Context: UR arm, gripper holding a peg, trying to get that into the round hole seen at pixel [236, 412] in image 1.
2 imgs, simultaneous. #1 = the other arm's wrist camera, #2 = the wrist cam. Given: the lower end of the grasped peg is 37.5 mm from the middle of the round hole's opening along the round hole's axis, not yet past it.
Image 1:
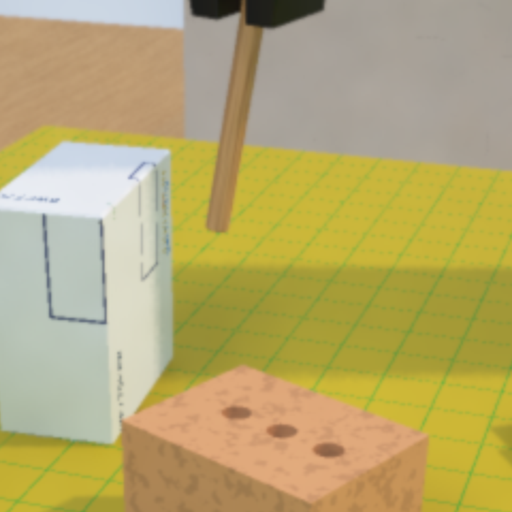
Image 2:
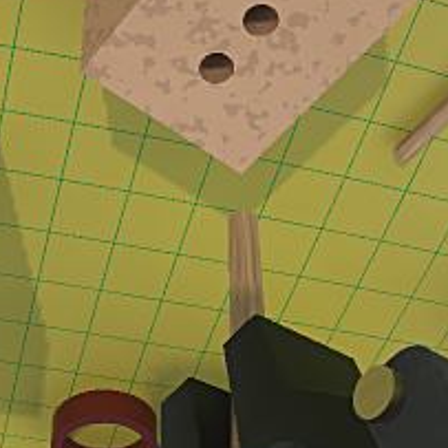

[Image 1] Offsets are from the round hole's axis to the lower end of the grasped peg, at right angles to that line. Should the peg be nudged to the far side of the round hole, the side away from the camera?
Yes

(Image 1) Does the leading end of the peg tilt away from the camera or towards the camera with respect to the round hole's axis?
Towards

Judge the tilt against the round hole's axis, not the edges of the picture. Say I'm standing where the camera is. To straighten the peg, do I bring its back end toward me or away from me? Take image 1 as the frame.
Toward

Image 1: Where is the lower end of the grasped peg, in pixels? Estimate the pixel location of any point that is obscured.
(216, 229)

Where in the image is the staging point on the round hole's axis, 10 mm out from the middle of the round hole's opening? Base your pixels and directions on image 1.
(237, 366)

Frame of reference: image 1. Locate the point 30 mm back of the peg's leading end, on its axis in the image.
(245, 56)

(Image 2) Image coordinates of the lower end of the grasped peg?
(242, 222)

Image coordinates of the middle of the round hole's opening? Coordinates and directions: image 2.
(216, 68)

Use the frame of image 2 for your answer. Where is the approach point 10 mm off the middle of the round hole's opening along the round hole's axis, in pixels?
(221, 98)

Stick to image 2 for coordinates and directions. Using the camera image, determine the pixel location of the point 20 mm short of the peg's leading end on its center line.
(246, 300)

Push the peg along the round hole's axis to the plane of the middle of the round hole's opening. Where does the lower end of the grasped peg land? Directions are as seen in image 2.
(221, 88)

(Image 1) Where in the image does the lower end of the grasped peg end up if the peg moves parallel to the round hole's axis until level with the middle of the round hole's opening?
(215, 414)

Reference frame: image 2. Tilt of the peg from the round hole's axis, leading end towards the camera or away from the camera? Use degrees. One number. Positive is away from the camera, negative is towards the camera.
9.7

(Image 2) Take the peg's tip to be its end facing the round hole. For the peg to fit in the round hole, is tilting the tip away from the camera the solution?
No
